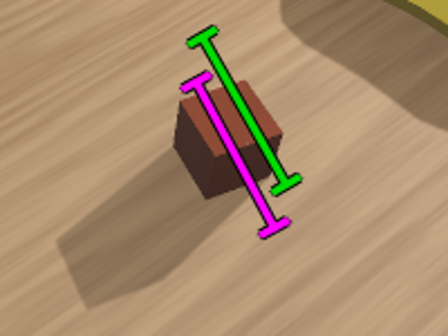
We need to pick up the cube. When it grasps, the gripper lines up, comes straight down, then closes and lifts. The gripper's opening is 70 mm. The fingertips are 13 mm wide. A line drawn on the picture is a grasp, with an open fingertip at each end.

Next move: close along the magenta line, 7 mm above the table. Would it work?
Yes.
